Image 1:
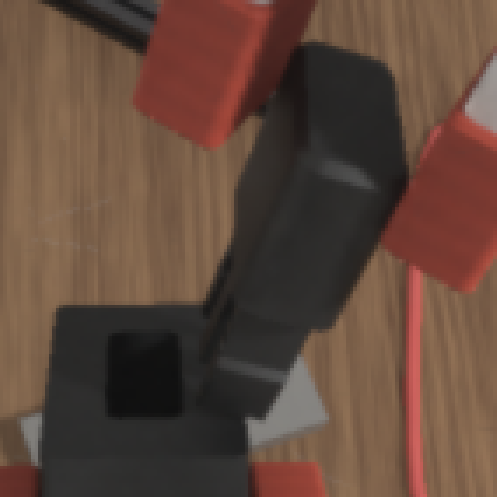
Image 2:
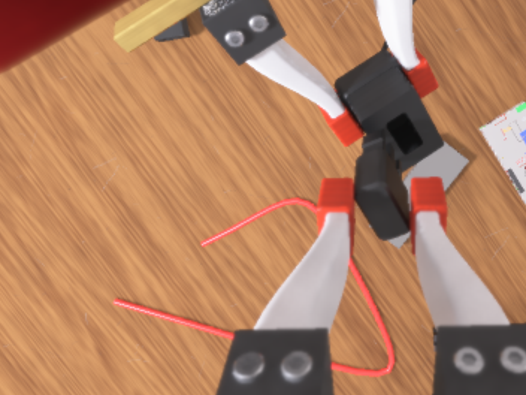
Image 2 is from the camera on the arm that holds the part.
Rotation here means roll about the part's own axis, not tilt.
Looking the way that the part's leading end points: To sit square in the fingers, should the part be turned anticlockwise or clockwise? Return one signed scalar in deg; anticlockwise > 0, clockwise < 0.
-24
